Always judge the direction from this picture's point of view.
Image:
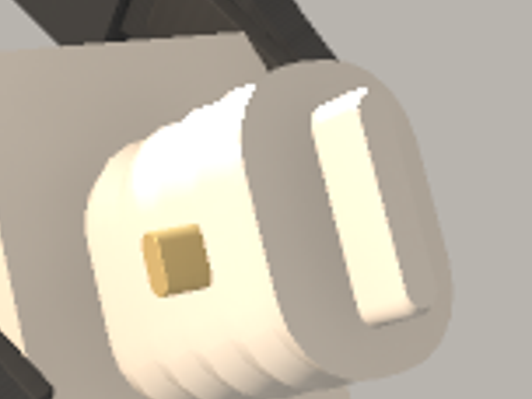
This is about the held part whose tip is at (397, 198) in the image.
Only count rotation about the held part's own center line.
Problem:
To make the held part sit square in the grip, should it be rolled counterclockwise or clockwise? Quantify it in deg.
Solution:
counterclockwise, 24 degrees
